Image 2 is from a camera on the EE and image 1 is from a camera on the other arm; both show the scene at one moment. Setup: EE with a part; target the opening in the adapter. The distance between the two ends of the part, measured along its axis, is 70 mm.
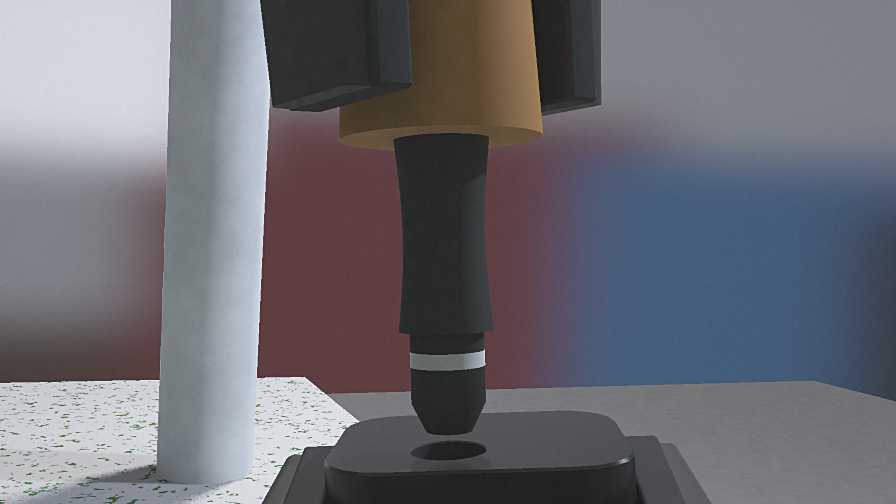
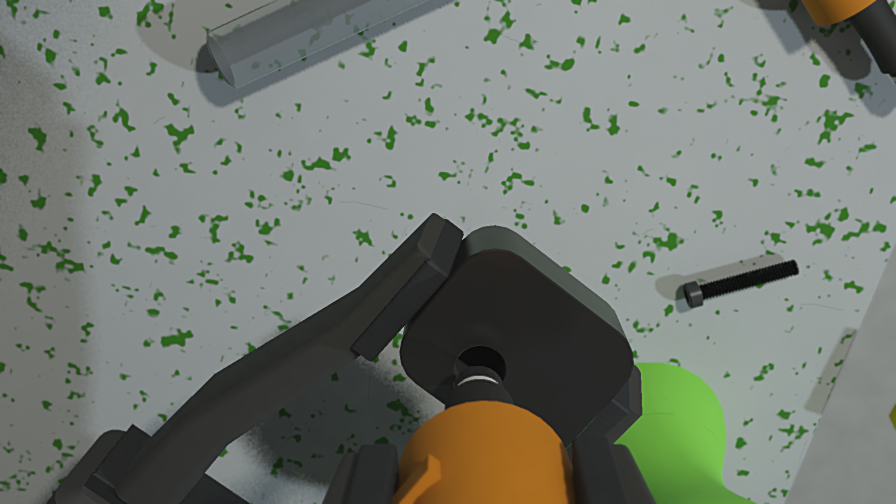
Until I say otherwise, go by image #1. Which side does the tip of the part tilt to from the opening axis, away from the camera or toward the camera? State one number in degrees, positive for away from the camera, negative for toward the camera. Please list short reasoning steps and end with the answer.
If it were straight, the part would be seen about 77° from end-on
It's seen about 79° from end-on
Its back end leans 79 - 77 = 2° away from the camera, so its tip points toward the camera
Answer: -2
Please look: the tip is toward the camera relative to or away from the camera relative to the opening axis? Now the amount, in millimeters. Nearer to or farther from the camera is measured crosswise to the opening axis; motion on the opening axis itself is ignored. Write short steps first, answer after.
Image #1: tip at (449, 430), opening at (448, 450)
Image #2: tip at (477, 382), opening at (480, 370)
Let g be the gap along the axis, d the offset away from image #1's camera, and s the offset to the right in image #1
s ≈ 0.3 mm
In image #1 it looks 2.6 mm out along the axis: 0.97 g + 0.24 d = 2.6
In image #2 it looks 2.4 mm out along the axis: 0.4 g - 0.74 d + 0.55 s = 2.4
Solving: g = 3.0 mm, d = -1.4 mm
Answer: Toward, 1.4 mm
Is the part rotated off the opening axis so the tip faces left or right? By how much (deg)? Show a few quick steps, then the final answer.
Tip at (449, 430)
50 mm back along its center line: (439, 65)
If it were straight, that would be at (434, 63)
The difference has a component of 4.8 px right
At about 7.35 px/mm, that's 4.8 / 7.35 = 0.7 mm
Its back end leans asin(0.7 / 50) = 1° that way, so its tip points left
Answer: Left, 1°
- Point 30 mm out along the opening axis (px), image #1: (439, 233)
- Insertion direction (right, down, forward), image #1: [0.04, 1.00, 0.03]
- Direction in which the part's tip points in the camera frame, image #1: [0.03, 1.00, 0.00]
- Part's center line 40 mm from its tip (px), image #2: (484, 482)
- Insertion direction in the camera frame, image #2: [0.03, -0.27, 0.96]
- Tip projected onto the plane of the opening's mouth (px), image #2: (477, 376)
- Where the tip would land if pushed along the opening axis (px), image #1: (450, 452)
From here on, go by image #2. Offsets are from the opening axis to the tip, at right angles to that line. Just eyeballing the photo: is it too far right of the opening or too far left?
It's too far left.
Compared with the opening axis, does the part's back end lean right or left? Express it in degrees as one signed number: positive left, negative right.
-2
